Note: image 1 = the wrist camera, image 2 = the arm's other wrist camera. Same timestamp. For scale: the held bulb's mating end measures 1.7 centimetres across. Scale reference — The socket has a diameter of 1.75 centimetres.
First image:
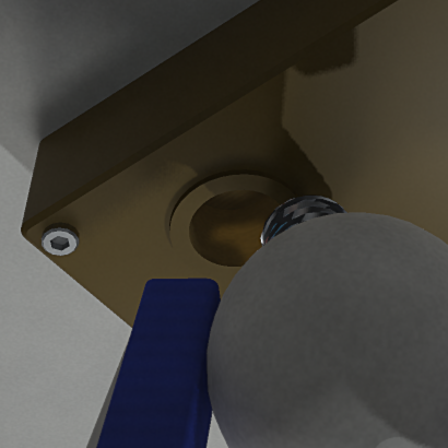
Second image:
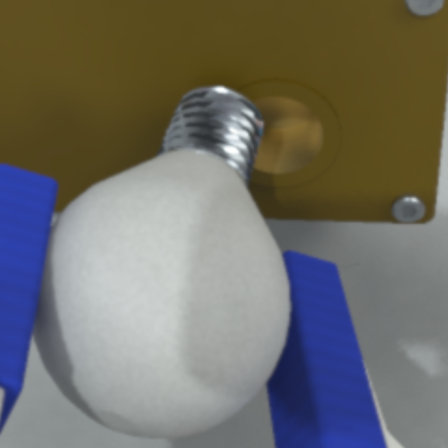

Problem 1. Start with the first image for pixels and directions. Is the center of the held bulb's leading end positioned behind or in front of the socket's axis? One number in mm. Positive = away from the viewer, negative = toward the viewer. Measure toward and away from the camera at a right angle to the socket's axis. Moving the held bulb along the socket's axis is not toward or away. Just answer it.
1.8
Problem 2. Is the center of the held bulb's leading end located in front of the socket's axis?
No
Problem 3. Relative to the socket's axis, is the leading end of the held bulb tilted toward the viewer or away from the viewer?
Away
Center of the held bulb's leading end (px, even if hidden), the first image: [307, 236]
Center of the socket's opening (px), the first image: [238, 229]
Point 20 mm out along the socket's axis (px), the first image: [249, 310]
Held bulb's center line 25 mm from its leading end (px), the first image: [335, 306]
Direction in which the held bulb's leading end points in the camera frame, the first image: [-0.20, -0.31, 0.93]
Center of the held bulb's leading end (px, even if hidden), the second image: [220, 116]
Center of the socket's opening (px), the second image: [276, 136]
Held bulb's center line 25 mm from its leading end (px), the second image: [184, 221]
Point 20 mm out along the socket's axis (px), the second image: [271, 199]
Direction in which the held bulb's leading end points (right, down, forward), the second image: [0.31, -0.67, 0.67]
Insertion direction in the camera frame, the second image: [0.20, -0.50, 0.84]
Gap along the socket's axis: 3.5 mm
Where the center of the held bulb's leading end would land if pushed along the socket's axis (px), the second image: [222, 107]
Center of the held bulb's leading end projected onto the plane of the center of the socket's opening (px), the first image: [304, 224]
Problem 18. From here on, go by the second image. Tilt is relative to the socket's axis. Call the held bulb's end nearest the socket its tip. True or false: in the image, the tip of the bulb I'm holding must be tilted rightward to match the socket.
False
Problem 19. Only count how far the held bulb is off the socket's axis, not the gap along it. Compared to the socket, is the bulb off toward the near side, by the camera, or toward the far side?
Toward the near side, 4.7 mm.
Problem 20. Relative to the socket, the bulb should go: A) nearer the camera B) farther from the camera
B
